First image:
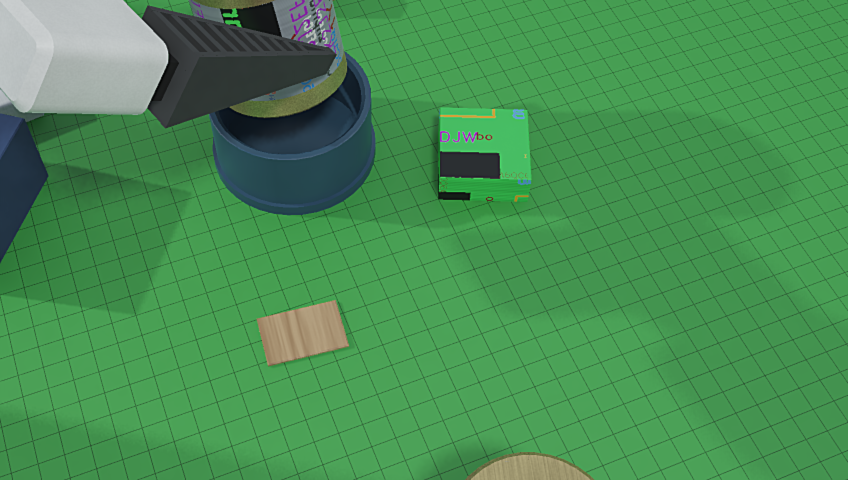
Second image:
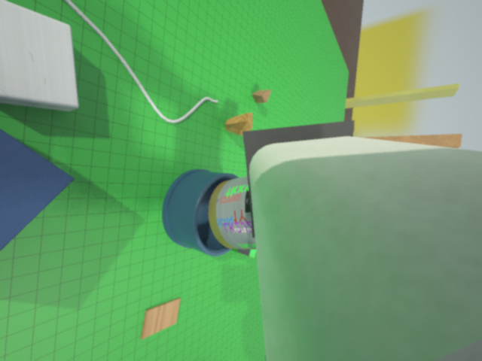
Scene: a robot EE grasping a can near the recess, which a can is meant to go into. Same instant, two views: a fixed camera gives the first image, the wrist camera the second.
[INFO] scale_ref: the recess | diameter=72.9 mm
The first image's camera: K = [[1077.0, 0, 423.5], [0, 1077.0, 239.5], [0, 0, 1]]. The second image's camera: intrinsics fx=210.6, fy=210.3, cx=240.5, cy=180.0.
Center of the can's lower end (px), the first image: (284,79)
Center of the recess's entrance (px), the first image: (289,95)
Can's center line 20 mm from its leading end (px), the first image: (274,46)
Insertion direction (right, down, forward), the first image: [-0.03, 0.56, 0.83]
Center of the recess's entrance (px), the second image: (226,214)
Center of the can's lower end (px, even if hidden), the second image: (233,213)
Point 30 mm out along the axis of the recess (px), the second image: (250,220)
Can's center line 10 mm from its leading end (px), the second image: (240,212)
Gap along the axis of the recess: 9.5 mm
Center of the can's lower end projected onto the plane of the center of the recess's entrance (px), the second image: (225,211)
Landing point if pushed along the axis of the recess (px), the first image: (285,92)

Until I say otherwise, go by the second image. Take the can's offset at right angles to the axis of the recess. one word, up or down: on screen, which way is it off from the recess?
up

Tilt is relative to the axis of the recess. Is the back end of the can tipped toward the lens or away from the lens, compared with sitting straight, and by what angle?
Toward the lens, 8°

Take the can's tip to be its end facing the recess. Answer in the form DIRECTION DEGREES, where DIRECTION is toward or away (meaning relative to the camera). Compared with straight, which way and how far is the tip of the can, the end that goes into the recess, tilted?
away 8

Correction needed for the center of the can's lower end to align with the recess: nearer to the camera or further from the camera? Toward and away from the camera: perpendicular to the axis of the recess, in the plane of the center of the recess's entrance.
Further

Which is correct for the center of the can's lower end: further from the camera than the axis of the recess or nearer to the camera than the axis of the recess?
Nearer

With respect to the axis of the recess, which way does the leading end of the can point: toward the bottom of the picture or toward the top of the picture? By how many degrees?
13 degrees down

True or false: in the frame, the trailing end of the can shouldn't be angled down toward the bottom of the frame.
False
